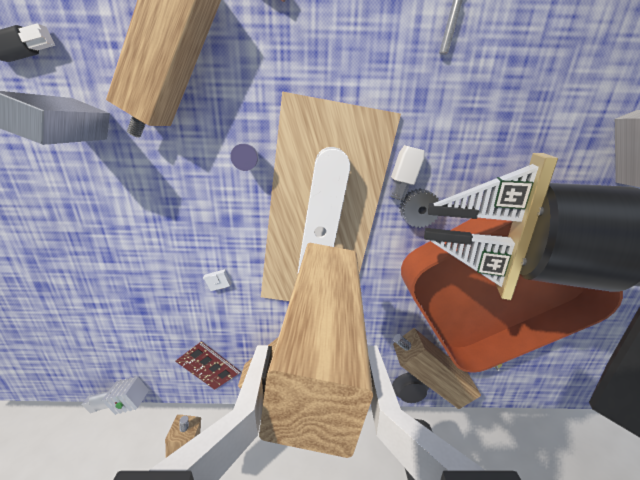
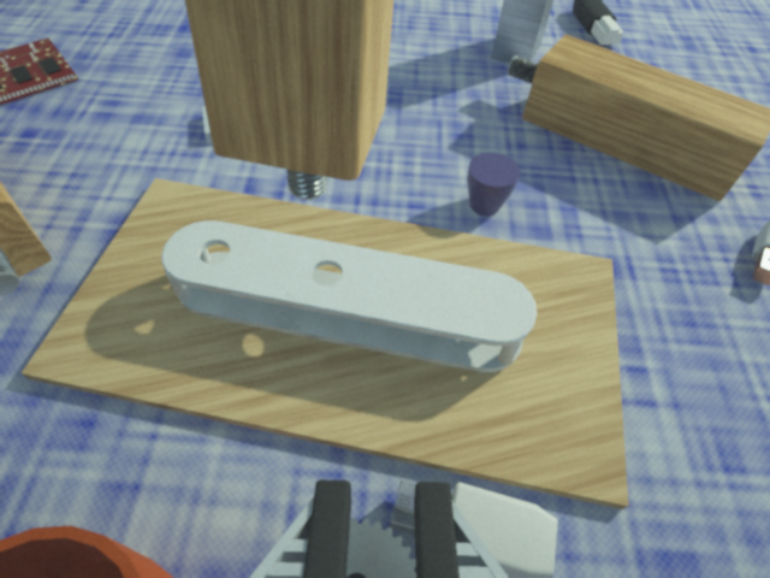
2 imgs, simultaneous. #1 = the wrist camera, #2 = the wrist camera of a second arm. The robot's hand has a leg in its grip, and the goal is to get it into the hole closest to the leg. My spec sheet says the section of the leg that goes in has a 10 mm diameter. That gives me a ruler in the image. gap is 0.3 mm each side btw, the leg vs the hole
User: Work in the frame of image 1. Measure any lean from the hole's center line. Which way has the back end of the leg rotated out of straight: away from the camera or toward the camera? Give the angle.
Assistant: Toward the camera, 3°

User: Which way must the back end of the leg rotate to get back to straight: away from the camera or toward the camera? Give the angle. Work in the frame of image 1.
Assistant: Away from the camera, 3°

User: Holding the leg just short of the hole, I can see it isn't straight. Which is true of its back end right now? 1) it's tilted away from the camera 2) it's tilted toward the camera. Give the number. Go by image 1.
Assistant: 2

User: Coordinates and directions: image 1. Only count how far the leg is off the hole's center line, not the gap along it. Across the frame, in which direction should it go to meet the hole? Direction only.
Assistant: left

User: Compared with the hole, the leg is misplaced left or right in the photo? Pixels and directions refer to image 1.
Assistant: Right

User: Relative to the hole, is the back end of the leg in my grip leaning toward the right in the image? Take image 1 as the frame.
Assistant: No

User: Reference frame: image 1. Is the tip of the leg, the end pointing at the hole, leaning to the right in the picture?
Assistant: Yes

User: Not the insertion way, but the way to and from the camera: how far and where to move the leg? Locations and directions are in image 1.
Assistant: 2.5 mm closer to the camera

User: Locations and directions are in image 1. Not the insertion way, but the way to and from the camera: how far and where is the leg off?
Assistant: 2.5 mm too far from the camera

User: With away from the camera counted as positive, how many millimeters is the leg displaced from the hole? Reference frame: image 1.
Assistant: 2.5 mm
